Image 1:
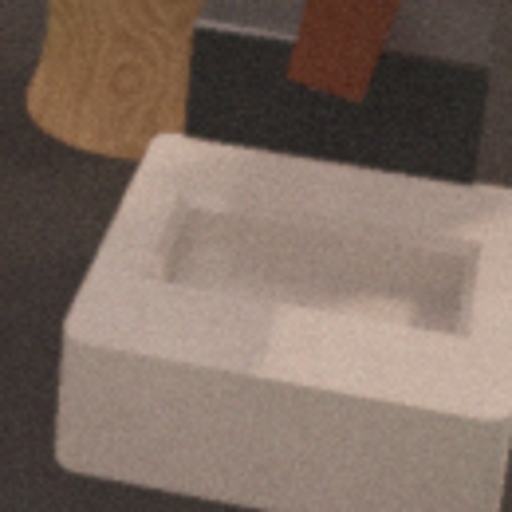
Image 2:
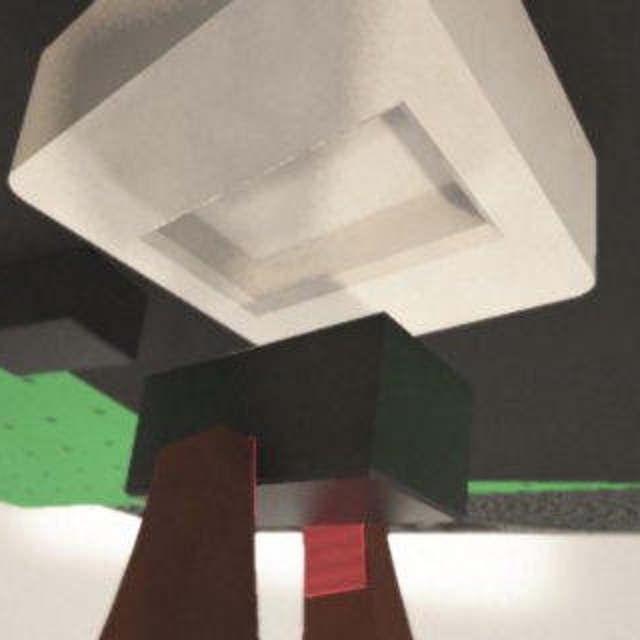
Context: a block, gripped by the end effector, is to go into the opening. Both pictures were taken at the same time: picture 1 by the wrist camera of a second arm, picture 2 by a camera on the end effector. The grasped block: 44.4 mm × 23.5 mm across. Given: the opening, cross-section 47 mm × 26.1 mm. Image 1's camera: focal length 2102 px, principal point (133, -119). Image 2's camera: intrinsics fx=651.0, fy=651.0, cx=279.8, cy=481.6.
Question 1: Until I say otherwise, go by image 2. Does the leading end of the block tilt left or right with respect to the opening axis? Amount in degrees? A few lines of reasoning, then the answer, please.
Leading end at (300, 378)
20 mm back along its center line: (283, 507)
If it were straight, that would be at (283, 507)
The difference has a component of 0.0 px left
At about 7.0 px/mm, that's 0.0 / 7.0 = 0.0 mm
Its tail end leans asin(0.0 / 20) = 0° that way
So: 0°
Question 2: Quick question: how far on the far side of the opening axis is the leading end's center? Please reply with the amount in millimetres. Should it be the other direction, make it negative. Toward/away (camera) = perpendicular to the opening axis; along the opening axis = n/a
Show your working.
Image 2: leading end at (300, 378), opening at (310, 237)
Image 1: leading end at (335, 130), opening at (316, 259)
Let g be the gap along the axis, d the offset away from image 2's camera, and s the offset to the right in image 2
s ≈ 1.2 mm
In image 2 it looks 19.8 mm out along the axis: 0.82 g + 0.57 d = 19.8
In image 1 it looks 20.1 mm out along the axis: 0.87 g - 0.34 d - 0.36 s = 20.1
Solving: g = 23.8 mm, d = 0.5 mm
So: 0.5
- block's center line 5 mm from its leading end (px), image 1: (339, 102)
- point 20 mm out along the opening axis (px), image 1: (330, 149)
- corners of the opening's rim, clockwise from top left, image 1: (189, 196), (469, 246), (456, 328), (157, 274)
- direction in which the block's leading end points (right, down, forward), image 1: [-0.07, 0.93, 0.35]
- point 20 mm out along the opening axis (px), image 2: (295, 352)
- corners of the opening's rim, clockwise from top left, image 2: (152, 239), (397, 119), (487, 235), (256, 310)
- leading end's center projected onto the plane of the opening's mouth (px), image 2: (317, 239)
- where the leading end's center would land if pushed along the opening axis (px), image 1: (319, 263)
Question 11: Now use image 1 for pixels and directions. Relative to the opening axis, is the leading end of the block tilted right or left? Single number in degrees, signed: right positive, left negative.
0
